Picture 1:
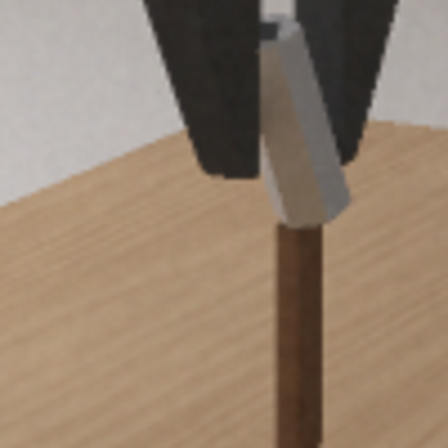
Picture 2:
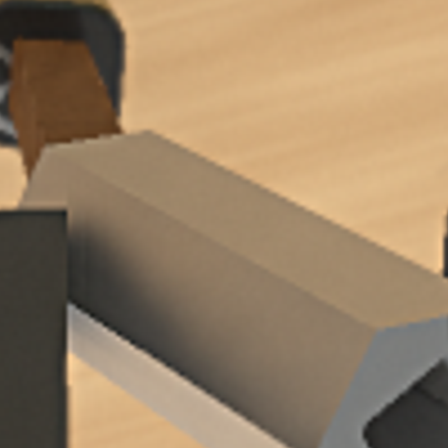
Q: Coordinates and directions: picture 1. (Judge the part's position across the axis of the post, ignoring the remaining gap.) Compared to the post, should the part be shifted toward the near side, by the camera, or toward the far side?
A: Toward the far side, 0.8 mm.
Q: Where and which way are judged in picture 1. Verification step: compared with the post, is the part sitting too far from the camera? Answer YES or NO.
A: NO
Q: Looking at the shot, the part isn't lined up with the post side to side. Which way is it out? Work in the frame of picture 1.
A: Right
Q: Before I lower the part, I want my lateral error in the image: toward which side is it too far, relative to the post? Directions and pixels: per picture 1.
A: The right.
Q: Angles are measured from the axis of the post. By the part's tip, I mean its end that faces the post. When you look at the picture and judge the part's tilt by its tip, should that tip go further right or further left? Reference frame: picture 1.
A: The tip should go further left.
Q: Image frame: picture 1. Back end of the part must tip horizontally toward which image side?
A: Right
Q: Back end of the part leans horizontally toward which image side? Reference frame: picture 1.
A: Left
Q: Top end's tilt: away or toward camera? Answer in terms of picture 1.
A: toward
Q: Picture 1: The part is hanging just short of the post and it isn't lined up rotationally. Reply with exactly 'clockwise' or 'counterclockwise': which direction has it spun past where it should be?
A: counterclockwise
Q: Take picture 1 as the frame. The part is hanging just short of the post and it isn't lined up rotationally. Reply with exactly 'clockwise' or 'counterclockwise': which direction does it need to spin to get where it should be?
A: clockwise
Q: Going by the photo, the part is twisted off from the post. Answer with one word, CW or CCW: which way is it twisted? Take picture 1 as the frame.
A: CCW
